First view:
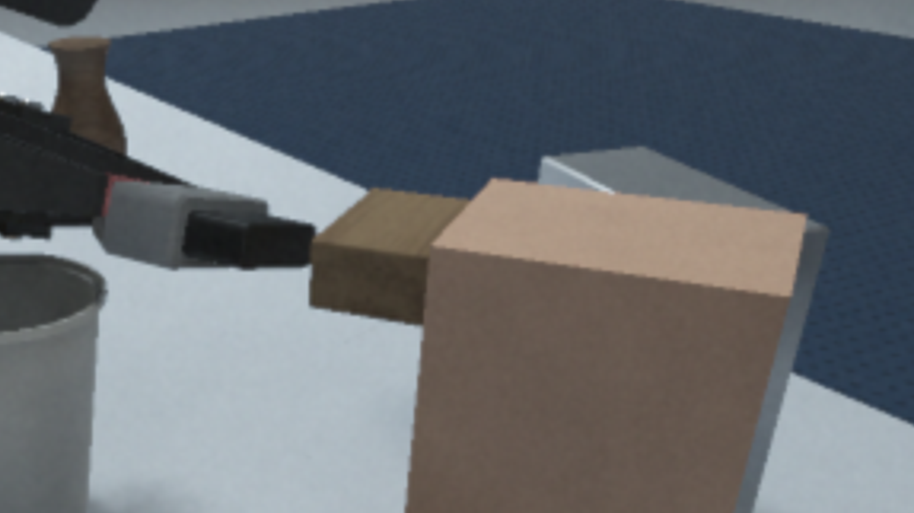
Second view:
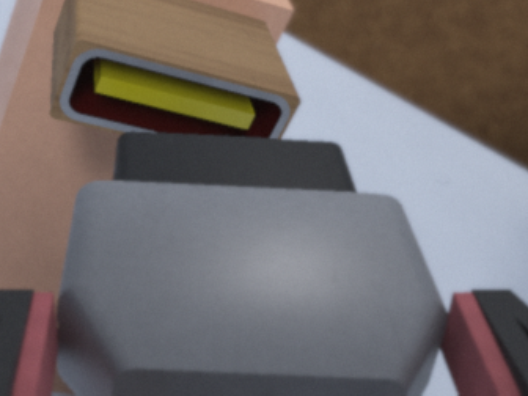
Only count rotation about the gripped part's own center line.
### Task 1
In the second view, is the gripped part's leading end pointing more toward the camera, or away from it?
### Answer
away

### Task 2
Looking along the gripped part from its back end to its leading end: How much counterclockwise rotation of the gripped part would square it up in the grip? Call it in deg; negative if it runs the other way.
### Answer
+3

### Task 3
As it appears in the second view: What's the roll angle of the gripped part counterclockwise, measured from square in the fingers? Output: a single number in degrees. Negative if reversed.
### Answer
-3
